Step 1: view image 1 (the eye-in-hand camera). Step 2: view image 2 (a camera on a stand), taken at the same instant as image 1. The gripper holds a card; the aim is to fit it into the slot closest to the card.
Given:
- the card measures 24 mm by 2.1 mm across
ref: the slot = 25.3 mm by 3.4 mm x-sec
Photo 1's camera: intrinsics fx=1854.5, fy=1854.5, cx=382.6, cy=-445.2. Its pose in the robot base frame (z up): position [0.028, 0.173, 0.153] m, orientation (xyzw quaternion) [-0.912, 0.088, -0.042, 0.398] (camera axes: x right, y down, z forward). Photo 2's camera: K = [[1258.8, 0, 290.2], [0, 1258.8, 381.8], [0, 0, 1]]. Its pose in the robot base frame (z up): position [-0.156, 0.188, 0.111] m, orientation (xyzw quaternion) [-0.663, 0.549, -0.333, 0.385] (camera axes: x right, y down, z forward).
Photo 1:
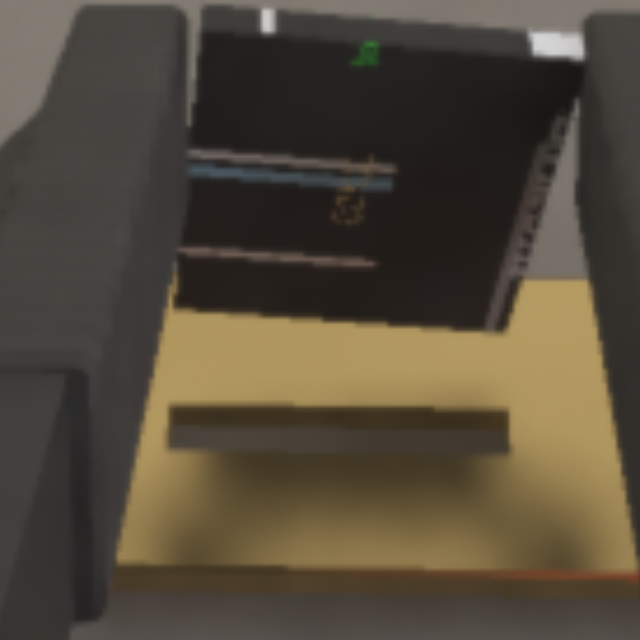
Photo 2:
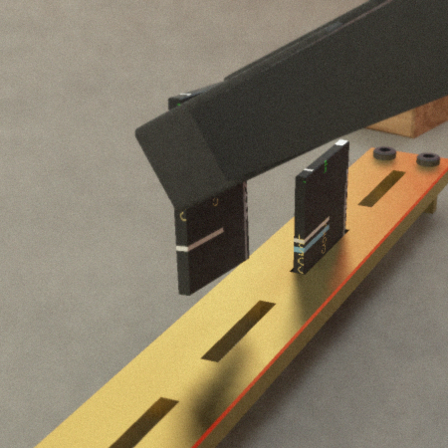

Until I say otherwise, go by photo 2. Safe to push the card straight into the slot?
No. Swing the card's back end 8° toward the camera, pivoting on its leading end. Shift the card 4.1 mm right and 2.0 mm toward the camera. Then push it straight in.
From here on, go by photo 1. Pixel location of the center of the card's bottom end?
[340, 310]
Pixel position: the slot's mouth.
[338, 429]
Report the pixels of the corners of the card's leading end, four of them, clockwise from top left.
[175, 284], [504, 308], [505, 335], [172, 311]
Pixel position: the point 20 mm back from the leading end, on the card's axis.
[373, 146]
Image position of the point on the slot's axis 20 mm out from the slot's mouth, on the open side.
[335, 304]
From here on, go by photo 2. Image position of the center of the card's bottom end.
[215, 276]
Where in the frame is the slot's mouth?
[239, 329]
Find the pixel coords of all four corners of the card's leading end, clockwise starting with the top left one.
[178, 295], [238, 258], [249, 259], [190, 296]
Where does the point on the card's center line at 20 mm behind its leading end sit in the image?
[210, 160]
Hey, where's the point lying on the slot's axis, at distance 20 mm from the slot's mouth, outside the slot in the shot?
[239, 222]
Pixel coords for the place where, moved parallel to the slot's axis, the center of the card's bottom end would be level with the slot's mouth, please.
[216, 324]
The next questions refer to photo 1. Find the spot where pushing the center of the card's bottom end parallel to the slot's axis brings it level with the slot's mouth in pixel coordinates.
[341, 366]
